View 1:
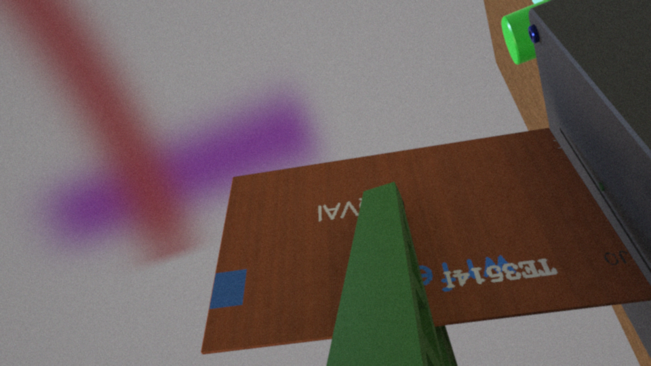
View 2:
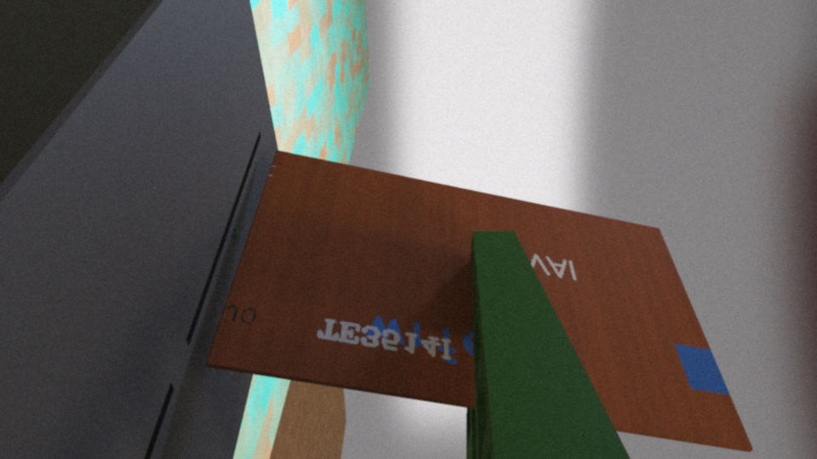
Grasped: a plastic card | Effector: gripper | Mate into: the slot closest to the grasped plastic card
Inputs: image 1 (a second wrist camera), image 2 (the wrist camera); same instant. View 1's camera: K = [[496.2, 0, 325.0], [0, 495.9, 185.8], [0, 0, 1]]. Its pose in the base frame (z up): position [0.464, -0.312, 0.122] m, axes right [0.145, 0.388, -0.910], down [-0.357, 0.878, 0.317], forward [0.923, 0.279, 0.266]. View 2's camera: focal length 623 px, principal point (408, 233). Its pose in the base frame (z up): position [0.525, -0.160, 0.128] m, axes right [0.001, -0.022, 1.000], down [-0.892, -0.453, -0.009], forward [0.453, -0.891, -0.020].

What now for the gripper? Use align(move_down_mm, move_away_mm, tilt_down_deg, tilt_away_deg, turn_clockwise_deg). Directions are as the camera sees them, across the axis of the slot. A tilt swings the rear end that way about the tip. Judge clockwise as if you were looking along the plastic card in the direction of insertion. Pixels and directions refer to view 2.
align(-3.5, -0.5, -11, -9, 0)
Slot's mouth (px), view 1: (603, 197)
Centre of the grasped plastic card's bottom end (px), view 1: (593, 197)
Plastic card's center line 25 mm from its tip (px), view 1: (479, 214)
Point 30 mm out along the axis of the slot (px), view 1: (472, 235)
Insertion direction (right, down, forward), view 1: [0.91, -0.32, -0.27]
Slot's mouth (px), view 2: (230, 218)
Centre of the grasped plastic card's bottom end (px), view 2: (247, 238)
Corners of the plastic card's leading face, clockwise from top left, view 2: (275, 153), (274, 157), (208, 358), (208, 355)
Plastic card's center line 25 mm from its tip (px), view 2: (387, 264)
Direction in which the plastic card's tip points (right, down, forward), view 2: [-0.97, -0.19, -0.13]
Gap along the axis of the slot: 3 mm
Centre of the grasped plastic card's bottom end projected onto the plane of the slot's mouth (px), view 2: (231, 238)
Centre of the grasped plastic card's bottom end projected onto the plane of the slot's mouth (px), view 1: (606, 194)
